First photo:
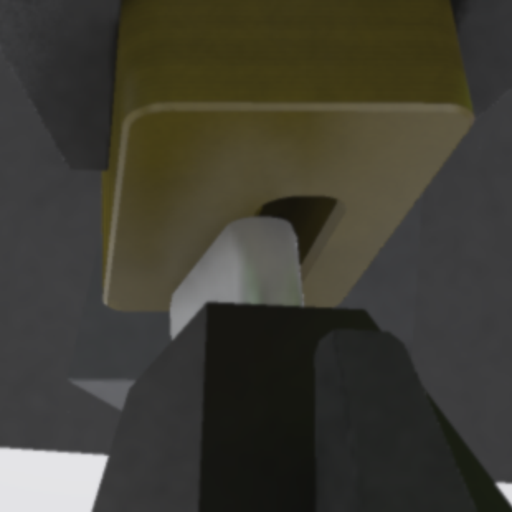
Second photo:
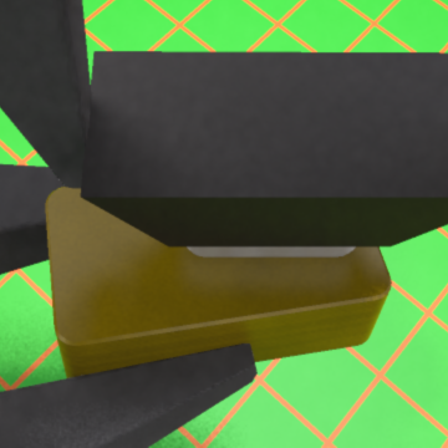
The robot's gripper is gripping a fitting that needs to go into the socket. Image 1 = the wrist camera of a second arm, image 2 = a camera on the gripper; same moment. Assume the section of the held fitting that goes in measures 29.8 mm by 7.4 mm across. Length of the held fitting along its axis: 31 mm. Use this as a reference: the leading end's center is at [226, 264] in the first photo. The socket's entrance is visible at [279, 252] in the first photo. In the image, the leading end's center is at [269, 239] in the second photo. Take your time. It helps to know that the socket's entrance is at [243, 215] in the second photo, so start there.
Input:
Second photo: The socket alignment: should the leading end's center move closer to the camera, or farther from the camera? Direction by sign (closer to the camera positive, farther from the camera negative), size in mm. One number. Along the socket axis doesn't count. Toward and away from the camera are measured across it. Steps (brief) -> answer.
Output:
The second photo: leading end at [269, 239], socket at [243, 215]
The first photo: leading end at [226, 264], socket at [279, 252]
Let g be the gap along the axis, d the offset away from the second photo's camera, and s the offset to the right in the second photo
s ≈ 5.0 mm
In the second photo it looks -3.4 mm out along the axis: 0.57 g + 0.82 d - 0.03 s = -3.4
In the first photo it looks 0.8 mm out along the axis: 0.94 g + 0.19 d + 0.29 s = 0.8
Solving: g = 0.1 mm, d = -4.1 mm
Answer: -4.1
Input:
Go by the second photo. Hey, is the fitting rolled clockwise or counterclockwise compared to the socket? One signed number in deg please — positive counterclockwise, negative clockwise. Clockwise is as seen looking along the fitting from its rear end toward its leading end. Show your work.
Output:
Across its leading end, its midline runs from [187, 239] to [352, 239]
Matched to the socket, that would run from [188, 250] to [349, 227]
So it's rolled about 9° clockwise
Answer: -9
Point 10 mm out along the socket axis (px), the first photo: [288, 340]
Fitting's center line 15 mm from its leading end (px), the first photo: [236, 395]
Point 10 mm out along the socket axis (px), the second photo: [247, 181]
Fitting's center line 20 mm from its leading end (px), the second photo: [282, 167]
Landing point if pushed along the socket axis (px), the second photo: [269, 239]
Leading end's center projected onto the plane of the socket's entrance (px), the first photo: [226, 263]
